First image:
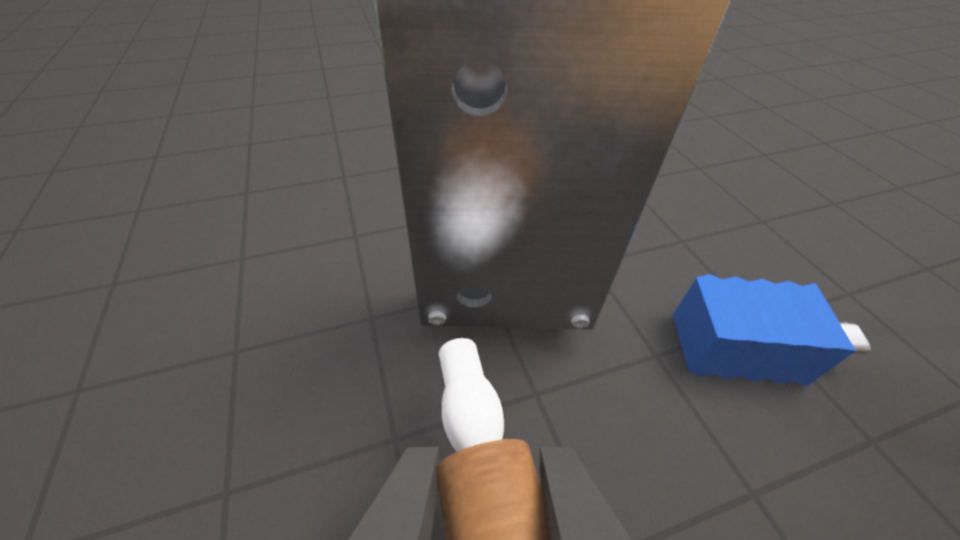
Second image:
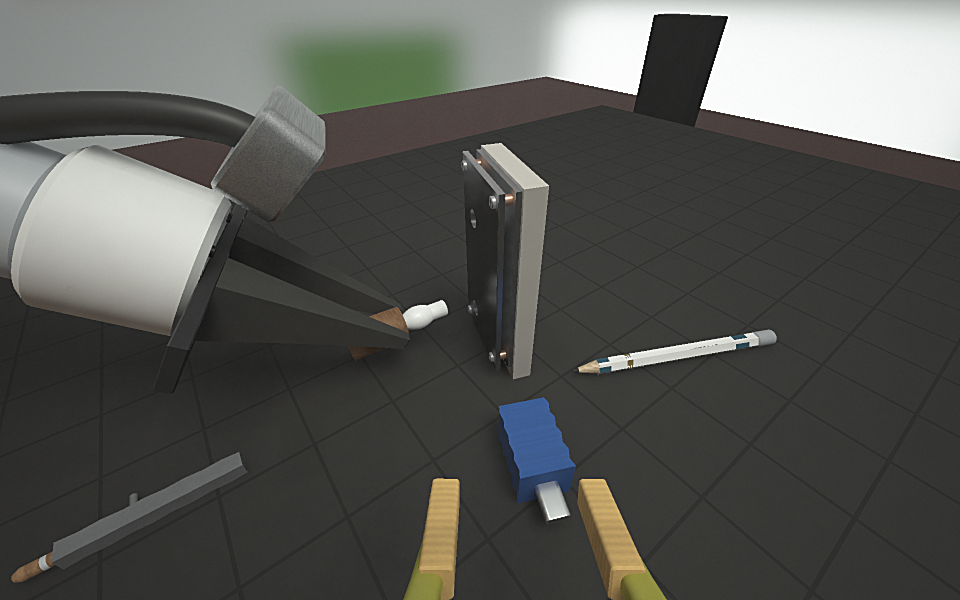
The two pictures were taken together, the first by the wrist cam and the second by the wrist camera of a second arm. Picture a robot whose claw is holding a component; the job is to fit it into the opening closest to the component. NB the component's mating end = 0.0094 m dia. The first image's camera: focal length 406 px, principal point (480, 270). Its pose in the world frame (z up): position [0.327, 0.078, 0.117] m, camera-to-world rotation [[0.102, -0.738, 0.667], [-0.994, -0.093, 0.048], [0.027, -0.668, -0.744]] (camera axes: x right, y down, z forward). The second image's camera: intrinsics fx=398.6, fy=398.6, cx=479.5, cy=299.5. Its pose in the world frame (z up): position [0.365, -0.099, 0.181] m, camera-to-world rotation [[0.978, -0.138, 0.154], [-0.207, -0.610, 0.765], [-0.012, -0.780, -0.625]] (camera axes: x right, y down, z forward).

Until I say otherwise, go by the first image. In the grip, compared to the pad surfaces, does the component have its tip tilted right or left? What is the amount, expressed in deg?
14° left
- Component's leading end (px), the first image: (457, 348)
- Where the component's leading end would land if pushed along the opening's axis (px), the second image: (473, 301)
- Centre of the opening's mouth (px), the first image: (474, 296)
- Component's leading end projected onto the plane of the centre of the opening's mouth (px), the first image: (460, 292)

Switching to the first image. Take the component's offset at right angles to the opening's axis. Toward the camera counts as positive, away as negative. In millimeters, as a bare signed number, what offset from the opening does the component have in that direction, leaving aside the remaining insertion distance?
1.6
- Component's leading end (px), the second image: (444, 307)

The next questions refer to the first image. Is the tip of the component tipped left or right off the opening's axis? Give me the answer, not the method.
Left

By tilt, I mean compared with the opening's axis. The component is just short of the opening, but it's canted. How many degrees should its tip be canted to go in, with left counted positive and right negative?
-14°
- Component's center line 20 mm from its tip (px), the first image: (474, 425)
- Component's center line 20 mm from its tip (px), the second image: (413, 318)
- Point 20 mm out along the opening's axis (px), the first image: (472, 358)
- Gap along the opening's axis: 18.2 mm
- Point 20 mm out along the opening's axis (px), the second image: (443, 314)
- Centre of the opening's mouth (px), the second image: (475, 307)

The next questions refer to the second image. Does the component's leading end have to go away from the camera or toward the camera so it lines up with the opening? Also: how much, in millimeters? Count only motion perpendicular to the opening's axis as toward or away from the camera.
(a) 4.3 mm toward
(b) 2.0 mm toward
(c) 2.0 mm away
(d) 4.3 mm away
b

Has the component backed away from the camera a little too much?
Yes

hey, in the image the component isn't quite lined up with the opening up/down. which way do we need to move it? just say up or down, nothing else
down

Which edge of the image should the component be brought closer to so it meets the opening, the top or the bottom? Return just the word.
bottom
